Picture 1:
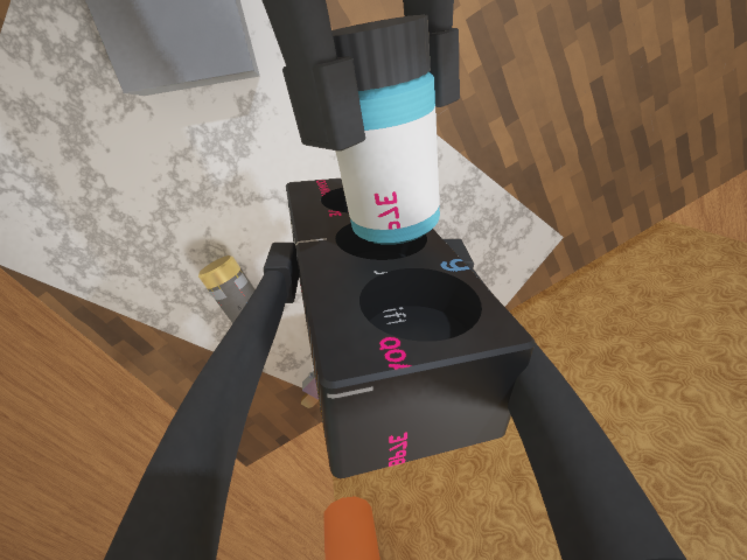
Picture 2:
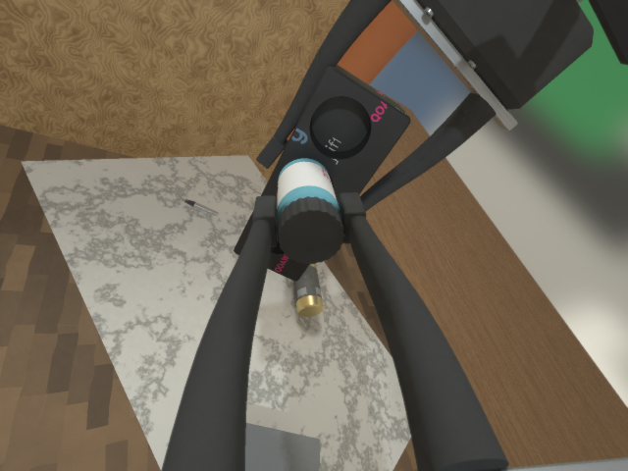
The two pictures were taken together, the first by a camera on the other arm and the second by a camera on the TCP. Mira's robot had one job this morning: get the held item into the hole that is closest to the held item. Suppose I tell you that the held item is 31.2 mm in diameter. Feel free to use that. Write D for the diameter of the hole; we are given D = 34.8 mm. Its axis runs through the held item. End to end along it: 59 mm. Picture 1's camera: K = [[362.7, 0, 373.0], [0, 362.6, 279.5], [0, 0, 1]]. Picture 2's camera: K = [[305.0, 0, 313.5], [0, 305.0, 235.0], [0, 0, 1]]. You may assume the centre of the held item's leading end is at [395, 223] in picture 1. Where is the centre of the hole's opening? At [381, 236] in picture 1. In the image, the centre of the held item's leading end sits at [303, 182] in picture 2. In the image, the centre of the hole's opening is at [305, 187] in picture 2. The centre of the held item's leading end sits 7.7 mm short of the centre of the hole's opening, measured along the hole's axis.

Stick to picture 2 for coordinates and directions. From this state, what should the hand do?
Tilt the held item's tail end 10 degrees left, pivoting on its leading end. Move the held item 2 mm right and 7 mm to the far side. Then slide it straight in.
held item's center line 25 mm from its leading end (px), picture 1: [386, 154]
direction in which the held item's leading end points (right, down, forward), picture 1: [0.15, 0.77, 0.62]
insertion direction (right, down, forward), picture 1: [0.00, 0.83, 0.55]
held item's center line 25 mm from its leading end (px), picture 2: [306, 202]
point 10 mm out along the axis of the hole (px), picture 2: [304, 194]
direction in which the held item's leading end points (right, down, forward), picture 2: [-0.09, -0.57, 0.82]
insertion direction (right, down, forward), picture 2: [0.08, -0.54, 0.84]
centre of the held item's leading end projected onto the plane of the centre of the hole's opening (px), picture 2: [305, 177]
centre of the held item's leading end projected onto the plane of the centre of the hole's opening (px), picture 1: [395, 242]

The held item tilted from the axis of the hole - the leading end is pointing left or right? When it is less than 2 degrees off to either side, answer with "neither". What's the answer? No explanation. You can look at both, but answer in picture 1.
right

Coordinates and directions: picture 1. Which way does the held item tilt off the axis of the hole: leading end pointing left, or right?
right

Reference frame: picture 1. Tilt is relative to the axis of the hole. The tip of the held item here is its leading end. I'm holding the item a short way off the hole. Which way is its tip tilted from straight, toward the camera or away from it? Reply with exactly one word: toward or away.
away
